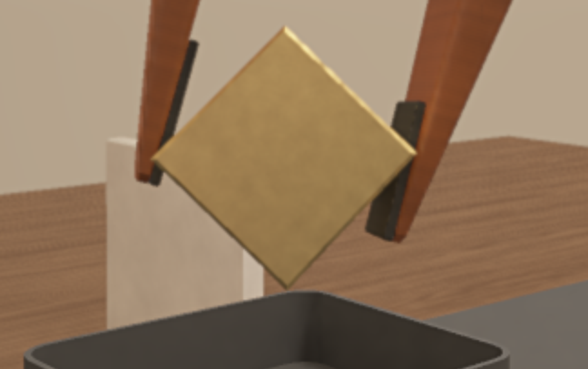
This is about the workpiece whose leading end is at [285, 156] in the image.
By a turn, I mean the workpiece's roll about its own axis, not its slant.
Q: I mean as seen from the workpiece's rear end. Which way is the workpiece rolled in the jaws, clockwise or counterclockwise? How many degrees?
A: 30 degrees counterclockwise
